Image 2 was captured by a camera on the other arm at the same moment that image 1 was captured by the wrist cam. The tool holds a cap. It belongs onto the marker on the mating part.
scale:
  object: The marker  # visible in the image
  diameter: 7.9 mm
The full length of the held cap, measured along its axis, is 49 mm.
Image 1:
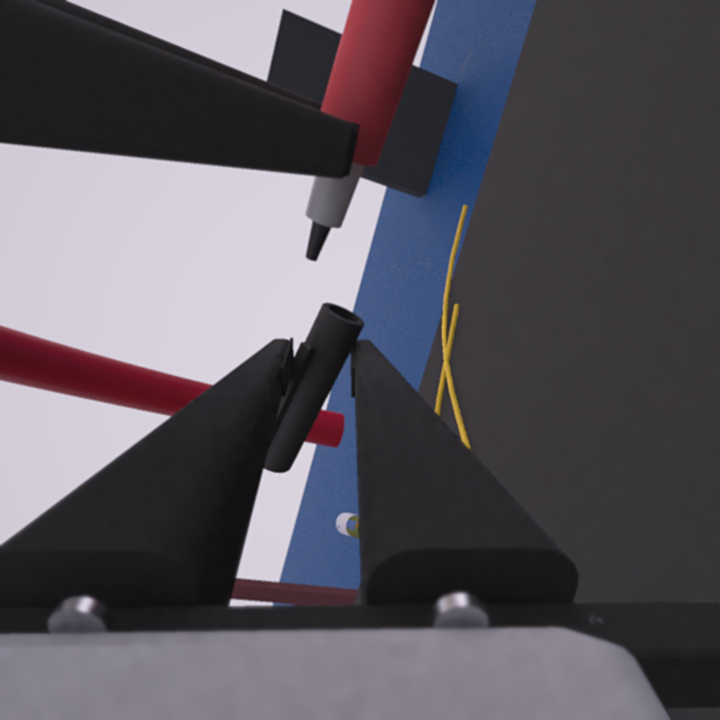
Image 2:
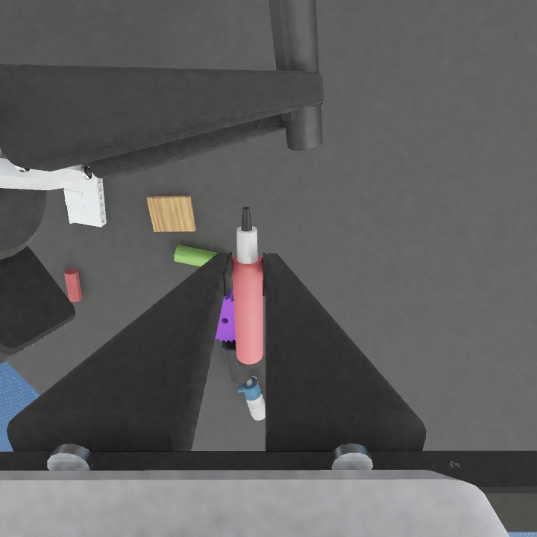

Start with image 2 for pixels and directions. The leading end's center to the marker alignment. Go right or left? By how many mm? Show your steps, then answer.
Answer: Leading end at (305, 144), marker at (246, 208)
Gap along the axis ≈ 18.4 mm
Pushed straight on, it lands at (301, 196)
Its miss has a component of 55.1 px right
Scale that way ≈ 2.81 px/mm
Offset = 55.1 / 2.81 = 19.6 mm
=> Left, 19.6 mm

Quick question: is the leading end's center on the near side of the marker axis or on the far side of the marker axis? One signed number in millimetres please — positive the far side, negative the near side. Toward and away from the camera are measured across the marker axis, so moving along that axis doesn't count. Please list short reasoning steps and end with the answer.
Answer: Image 2: leading end at (305, 144), marker at (246, 208)
Image 1: leading end at (343, 313), marker at (311, 258)
Let g be the gap along the axis, d the offset away from image 2's camera, and s the offset to the right in image 2
s ≈ 19.6 mm
In image 2 it looks 21.2 mm out along the axis: 0.94 g + 0.34 d - 0.03 s = 21.2
In image 1 it looks 12.2 mm across the axis (right is positive): 1.0 d - 0.07 s = 12.2
Solving: g = 18.3 mm, d = 13.6 mm
=> 13.6

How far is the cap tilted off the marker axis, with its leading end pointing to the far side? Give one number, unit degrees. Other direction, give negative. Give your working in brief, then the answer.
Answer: If it were straight, the cap would be seen about 80° from end-on
It's seen about 73° from end-on
Its back end leans 80 - 73 = 7° to the near side, so its leading end points to the far side
=> 7
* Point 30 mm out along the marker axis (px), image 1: (272, 378)
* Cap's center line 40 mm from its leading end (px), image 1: (284, 434)
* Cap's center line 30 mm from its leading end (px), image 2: (296, 40)
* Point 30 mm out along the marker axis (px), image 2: (243, 110)
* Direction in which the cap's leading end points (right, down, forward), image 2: [0.15, 0.79, 0.59]
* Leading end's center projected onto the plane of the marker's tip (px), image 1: (369, 248)

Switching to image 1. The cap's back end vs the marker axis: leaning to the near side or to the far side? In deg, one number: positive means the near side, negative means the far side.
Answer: 10

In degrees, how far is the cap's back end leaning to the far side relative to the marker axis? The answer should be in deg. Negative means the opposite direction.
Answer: -10

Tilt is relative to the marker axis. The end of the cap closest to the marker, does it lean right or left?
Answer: It leans right.

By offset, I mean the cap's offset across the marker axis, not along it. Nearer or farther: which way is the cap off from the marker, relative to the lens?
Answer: Farther

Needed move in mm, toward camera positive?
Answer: 21.2 mm
